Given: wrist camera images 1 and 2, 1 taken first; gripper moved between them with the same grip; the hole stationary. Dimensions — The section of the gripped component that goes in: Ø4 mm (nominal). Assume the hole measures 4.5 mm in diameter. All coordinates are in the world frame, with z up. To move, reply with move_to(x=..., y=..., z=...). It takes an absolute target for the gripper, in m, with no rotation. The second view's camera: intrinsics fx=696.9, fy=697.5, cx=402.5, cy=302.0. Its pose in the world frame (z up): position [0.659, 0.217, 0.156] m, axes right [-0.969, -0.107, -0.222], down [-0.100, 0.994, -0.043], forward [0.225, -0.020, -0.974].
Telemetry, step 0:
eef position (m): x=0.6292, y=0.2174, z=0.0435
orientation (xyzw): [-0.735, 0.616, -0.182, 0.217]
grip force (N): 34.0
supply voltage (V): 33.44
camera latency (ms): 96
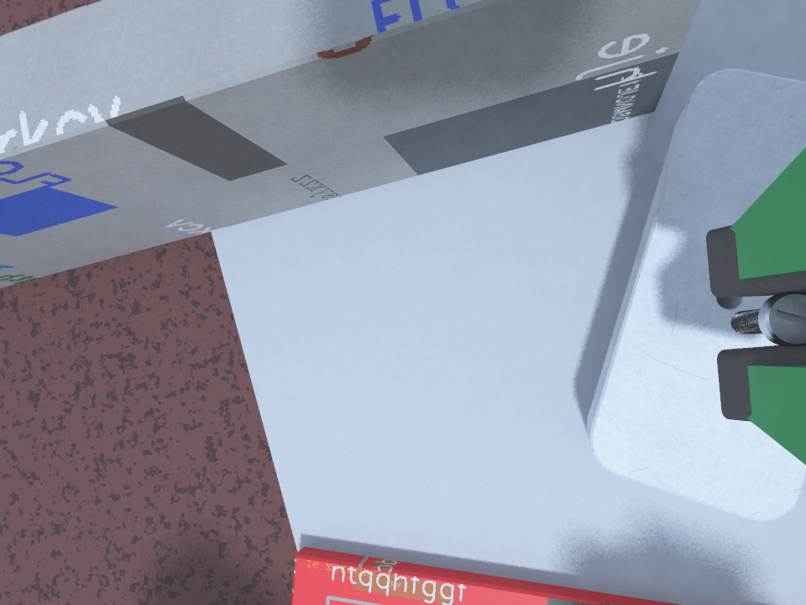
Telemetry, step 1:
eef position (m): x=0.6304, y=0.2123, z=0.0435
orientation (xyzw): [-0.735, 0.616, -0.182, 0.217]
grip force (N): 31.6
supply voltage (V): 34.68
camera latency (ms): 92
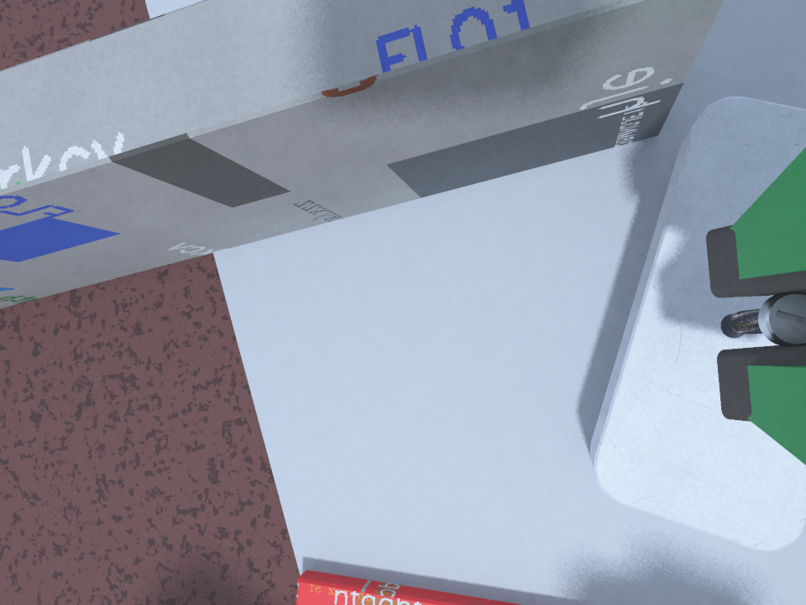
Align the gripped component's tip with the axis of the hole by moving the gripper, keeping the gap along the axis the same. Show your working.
Now at x=0.6304, y=0.2123, z=0.0435
Move by x=-0.0001, y=0.0005, z=0.0000
x: 0.6304 - 0.0001 = 0.6303
y: 0.2123 + 0.0005 = 0.2128
z: 0.0435 + 0.0000 = 0.0435
Answer: move_to(x=0.6303, y=0.2128, z=0.0435)
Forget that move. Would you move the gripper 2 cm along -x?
move_to(x=0.6104, y=0.2123, z=0.0435)
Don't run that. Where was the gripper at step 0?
x=0.6292, y=0.2174, z=0.0435
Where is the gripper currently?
x=0.6304, y=0.2123, z=0.0435
